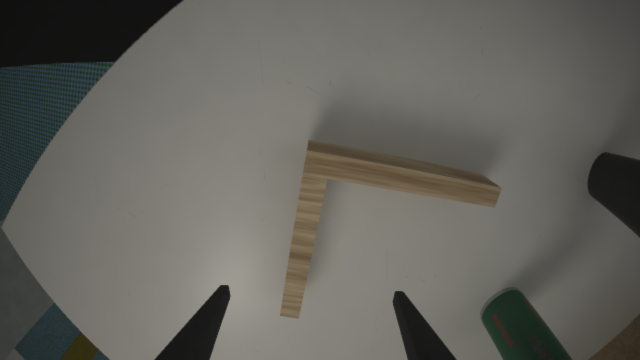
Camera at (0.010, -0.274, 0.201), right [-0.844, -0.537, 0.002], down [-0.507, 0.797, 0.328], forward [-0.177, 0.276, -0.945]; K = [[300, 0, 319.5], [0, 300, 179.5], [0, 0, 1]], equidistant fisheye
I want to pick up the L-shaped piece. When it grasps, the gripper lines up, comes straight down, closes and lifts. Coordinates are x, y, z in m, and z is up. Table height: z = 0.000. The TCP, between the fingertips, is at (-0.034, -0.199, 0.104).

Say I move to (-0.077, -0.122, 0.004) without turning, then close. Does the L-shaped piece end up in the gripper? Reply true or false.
true

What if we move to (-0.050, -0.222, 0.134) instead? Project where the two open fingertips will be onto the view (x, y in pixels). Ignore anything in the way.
(280, 330) and (480, 321)

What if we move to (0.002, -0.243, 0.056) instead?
(229, 139) and (370, 144)

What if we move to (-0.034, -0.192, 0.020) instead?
(256, 218) and (360, 222)

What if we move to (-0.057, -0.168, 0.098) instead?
(249, 339) and (385, 342)
